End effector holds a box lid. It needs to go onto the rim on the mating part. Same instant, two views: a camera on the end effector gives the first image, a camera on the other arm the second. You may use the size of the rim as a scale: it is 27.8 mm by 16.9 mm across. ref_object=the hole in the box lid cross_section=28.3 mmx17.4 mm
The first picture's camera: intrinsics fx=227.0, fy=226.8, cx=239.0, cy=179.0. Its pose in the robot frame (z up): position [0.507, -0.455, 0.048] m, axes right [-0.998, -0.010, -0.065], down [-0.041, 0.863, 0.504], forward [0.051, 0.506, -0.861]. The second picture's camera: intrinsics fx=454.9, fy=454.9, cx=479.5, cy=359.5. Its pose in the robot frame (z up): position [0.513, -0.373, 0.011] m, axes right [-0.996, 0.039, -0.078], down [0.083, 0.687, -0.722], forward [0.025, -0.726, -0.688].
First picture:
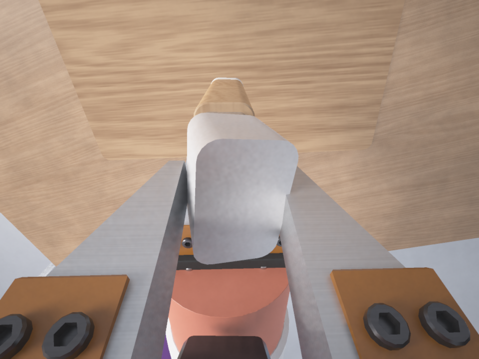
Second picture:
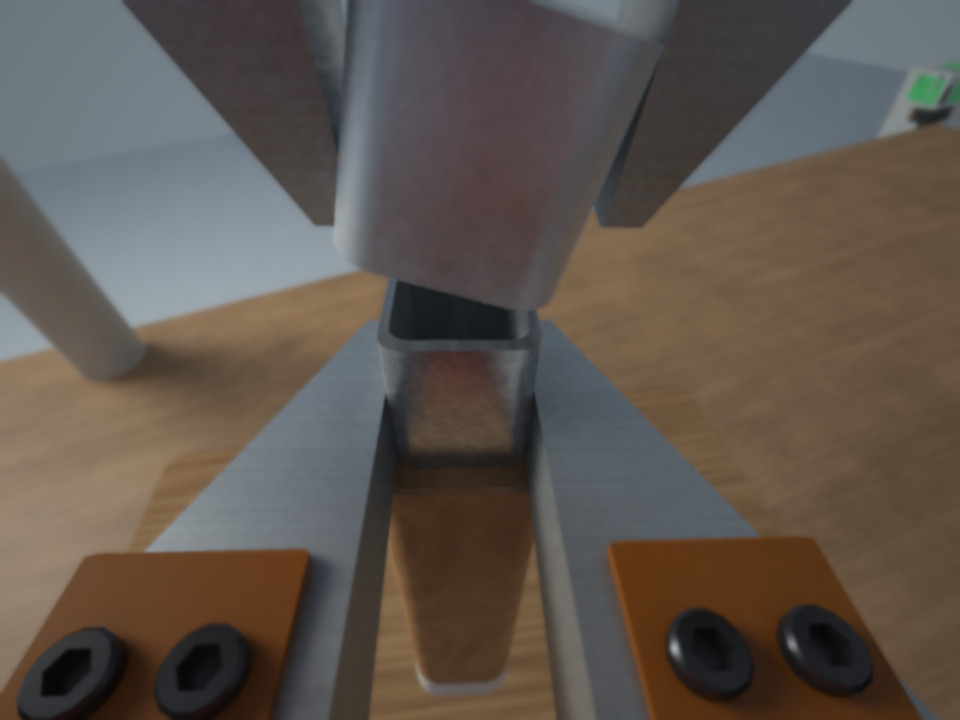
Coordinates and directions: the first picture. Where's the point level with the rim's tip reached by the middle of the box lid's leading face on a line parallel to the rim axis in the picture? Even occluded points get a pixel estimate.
(223, 159)
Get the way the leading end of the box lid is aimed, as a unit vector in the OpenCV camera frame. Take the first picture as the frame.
[-0.27, -0.47, 0.84]
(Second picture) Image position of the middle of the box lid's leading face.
(459, 218)
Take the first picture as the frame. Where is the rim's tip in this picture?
(223, 167)
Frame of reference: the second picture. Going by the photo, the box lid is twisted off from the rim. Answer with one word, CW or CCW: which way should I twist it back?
CCW
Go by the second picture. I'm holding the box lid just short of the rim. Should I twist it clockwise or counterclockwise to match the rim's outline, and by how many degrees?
Counterclockwise, 6 degrees.
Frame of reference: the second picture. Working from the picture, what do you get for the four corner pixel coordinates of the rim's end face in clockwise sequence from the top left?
(400, 223), (517, 224), (545, 350), (373, 351)
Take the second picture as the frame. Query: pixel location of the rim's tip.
(459, 275)
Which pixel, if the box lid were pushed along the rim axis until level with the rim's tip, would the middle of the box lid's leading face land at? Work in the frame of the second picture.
(459, 263)
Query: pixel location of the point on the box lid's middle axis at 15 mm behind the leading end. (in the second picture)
(494, 73)
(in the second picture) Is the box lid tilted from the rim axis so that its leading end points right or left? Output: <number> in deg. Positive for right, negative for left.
-13
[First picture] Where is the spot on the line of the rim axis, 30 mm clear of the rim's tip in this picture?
(220, 227)
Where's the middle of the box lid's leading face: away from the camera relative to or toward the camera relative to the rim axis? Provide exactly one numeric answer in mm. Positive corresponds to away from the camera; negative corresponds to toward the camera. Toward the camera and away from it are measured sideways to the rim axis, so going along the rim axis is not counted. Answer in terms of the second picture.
2.8
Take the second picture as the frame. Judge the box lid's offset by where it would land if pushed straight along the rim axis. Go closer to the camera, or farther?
Closer.
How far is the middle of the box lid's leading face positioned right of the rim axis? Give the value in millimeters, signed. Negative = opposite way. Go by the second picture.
0.0
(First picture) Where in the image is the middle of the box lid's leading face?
(223, 167)
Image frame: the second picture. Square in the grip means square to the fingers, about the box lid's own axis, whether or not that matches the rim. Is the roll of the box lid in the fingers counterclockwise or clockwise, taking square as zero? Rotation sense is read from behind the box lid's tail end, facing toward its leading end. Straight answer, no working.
clockwise
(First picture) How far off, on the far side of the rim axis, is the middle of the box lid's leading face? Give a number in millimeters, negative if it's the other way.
-2.8
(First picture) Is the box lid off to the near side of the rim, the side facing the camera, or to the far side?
near
